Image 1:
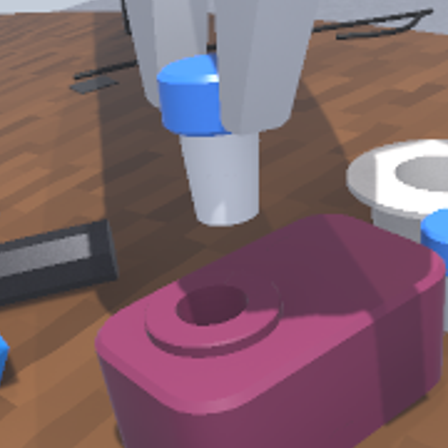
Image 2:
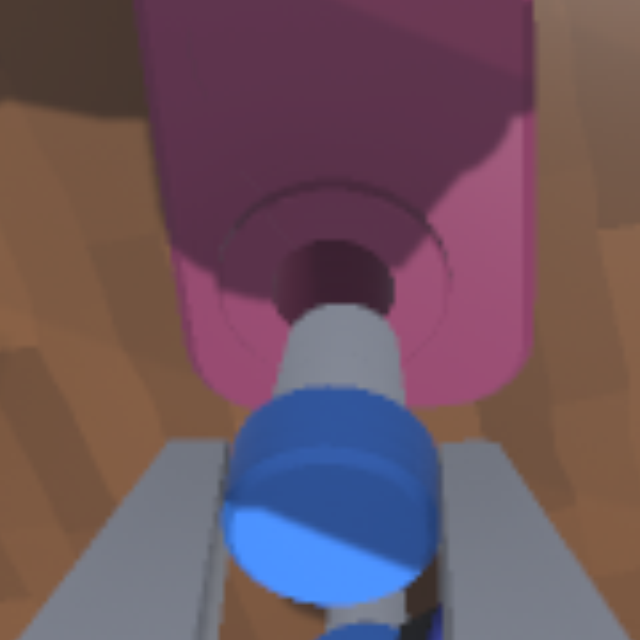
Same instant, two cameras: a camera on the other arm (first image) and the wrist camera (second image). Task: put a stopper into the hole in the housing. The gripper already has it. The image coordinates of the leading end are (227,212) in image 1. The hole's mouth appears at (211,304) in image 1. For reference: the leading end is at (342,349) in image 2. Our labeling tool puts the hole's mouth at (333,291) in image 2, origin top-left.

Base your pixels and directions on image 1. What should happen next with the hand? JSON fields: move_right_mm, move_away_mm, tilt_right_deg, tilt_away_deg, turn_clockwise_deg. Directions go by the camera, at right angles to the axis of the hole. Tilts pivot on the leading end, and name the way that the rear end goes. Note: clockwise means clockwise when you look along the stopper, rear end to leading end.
{"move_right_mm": -5.3, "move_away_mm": -1.5, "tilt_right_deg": -1, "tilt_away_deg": -2, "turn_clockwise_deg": 0}
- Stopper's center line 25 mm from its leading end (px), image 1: (213,75)
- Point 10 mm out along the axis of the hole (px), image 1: (204,258)
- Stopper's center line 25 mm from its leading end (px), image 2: (331,520)
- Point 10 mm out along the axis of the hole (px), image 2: (330,345)
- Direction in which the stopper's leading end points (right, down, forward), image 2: [0.02, -0.44, 0.90]
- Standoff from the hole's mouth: 17.5 mm
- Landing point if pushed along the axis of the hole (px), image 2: (345,251)
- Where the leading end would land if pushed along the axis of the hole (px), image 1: (239,295)
